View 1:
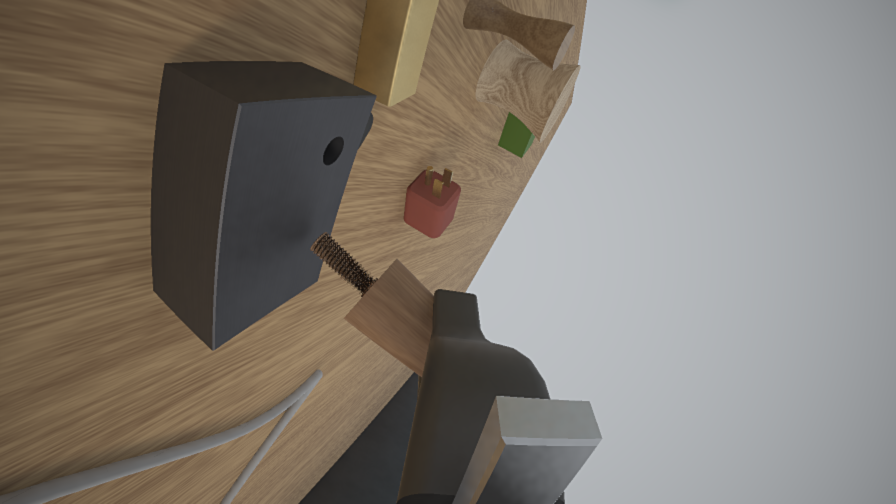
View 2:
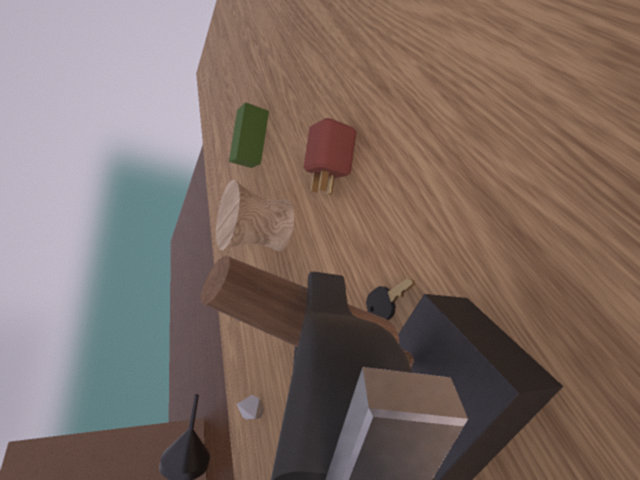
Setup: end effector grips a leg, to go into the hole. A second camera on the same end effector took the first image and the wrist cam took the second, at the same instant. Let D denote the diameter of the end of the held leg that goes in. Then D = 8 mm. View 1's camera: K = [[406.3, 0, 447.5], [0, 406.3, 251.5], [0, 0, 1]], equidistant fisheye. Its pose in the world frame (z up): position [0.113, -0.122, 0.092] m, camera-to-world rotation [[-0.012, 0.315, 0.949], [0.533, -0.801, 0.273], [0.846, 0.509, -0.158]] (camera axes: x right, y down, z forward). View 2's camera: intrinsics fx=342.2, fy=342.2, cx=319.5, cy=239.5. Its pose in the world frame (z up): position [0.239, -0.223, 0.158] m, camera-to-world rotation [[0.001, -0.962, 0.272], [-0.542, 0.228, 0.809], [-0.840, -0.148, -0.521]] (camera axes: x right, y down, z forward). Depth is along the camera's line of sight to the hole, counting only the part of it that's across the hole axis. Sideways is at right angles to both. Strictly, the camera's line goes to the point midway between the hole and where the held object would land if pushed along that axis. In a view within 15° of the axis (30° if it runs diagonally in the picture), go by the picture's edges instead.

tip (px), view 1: x=318, y=240
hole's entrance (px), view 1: x=333, y=151
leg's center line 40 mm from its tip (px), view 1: x=412, y=325
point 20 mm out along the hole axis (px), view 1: x=389, y=182
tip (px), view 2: x=406, y=361
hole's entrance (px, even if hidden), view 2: x=382, y=401
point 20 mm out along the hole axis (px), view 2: x=350, y=406
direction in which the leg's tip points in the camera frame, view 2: [0.73, 0.44, 0.52]
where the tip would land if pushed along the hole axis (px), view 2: x=412, y=360
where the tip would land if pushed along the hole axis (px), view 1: x=309, y=234
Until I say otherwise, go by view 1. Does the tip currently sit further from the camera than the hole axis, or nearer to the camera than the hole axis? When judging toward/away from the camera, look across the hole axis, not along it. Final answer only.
further
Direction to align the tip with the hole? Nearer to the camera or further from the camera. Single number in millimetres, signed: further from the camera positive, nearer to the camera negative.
-15
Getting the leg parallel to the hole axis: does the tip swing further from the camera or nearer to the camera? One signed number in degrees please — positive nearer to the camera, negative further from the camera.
-15
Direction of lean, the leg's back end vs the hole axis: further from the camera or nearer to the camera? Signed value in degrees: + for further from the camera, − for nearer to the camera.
15
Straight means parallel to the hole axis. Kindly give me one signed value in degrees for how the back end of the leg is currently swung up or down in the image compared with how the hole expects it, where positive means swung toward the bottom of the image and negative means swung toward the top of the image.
+11°
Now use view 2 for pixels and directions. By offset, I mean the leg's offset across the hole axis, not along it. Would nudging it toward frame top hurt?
Yes
